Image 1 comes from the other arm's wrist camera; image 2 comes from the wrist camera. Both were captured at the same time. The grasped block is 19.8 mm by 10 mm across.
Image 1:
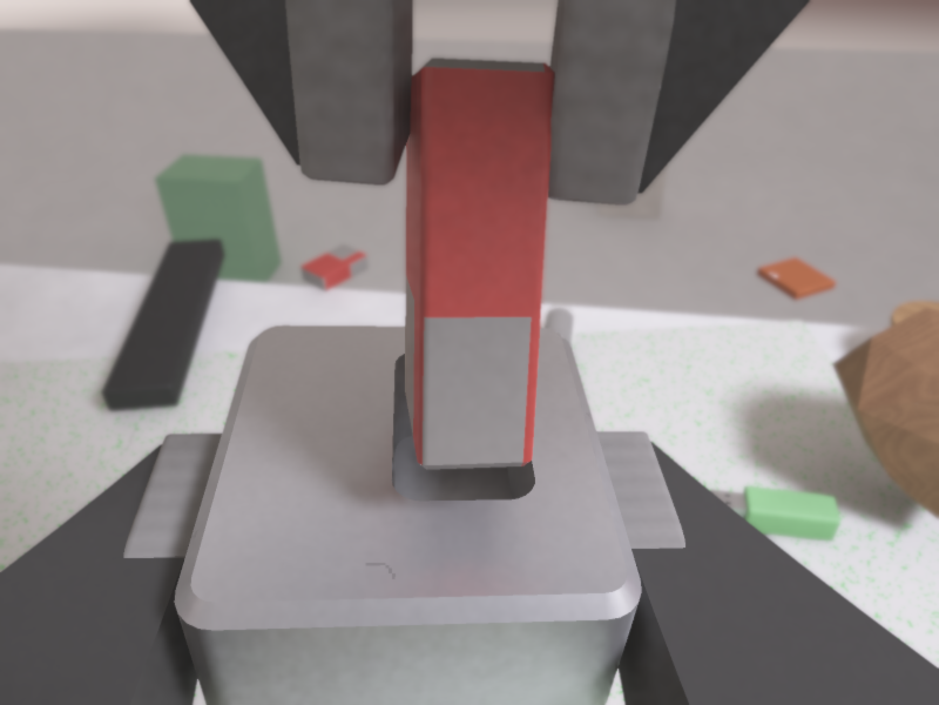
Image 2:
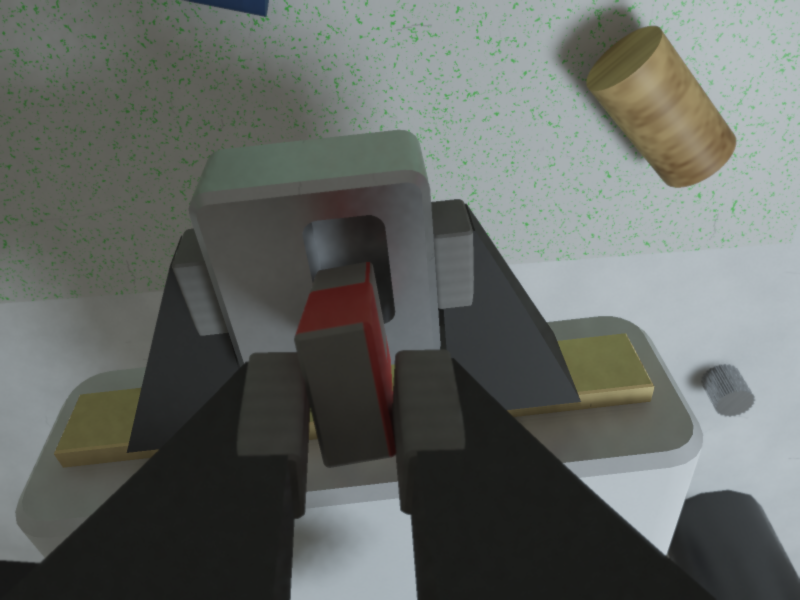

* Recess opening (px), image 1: (459, 416)
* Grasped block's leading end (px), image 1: (461, 427)
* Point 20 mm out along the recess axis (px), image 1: (468, 254)
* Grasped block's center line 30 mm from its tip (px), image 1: (470, 105)
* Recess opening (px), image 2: (351, 275)
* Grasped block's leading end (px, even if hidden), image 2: (354, 317)
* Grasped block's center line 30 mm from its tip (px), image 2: (347, 390)
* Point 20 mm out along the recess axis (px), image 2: (352, 350)
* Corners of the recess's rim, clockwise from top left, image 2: (299, 222), (383, 213), (396, 322), (322, 331)
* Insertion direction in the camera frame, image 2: [-0.07, -0.61, 0.79]
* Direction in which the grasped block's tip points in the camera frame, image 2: [-0.04, -0.30, 0.95]
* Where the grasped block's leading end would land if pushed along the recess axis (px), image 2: (354, 303)
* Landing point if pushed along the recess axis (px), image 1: (459, 457)

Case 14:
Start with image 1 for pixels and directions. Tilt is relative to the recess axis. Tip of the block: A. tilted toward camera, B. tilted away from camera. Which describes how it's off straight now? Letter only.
A

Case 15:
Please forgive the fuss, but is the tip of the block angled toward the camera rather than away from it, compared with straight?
Yes

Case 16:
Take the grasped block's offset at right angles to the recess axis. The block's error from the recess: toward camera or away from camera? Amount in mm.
Toward camera, 6.2 mm.

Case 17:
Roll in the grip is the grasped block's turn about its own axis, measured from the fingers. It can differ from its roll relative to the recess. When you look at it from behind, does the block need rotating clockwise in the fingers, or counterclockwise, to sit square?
clockwise

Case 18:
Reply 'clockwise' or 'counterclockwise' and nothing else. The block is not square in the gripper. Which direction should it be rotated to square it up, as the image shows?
clockwise

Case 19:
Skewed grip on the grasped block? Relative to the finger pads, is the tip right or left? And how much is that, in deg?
Right, 3 deg

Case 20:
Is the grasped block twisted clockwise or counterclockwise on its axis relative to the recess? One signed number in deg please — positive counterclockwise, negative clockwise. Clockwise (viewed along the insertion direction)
4

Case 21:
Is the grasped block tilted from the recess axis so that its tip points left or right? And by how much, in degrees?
Right, 2 deg

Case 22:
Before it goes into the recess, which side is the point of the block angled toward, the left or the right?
It's angled toward the right.
